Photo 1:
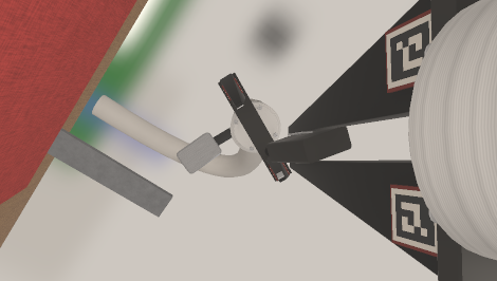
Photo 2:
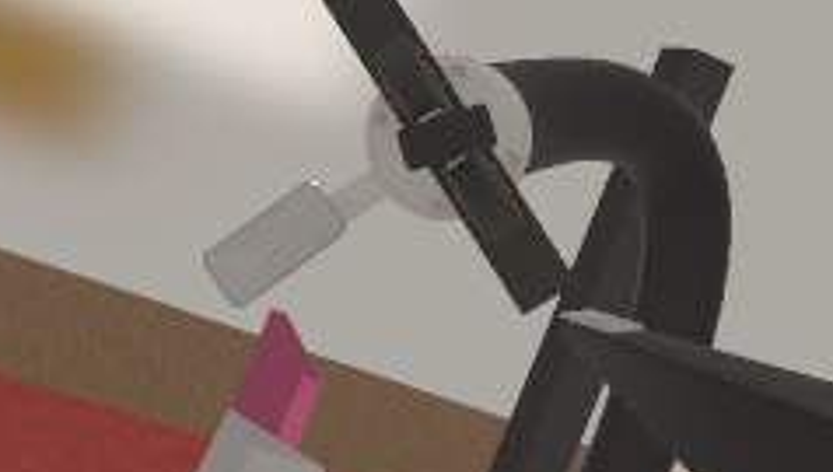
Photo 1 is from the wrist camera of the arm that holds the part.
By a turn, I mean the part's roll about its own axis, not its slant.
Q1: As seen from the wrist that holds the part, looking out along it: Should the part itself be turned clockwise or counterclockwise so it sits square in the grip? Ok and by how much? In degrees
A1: Clockwise, 15°
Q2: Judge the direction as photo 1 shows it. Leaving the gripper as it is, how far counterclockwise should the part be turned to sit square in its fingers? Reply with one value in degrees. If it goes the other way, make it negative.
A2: -15
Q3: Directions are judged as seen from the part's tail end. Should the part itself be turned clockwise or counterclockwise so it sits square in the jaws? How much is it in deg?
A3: Clockwise, 15°
